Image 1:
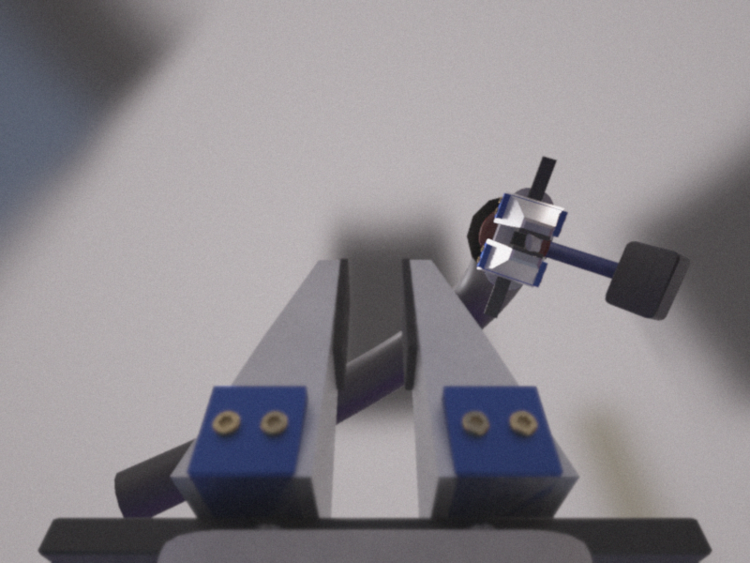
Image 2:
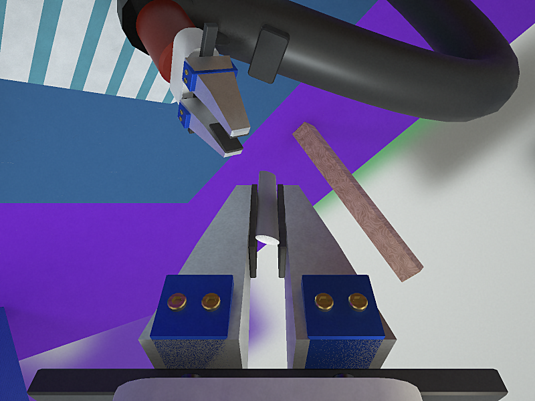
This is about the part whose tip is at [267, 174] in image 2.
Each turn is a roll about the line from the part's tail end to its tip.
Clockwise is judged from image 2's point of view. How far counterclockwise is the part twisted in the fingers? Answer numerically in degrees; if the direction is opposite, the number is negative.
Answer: -18.7
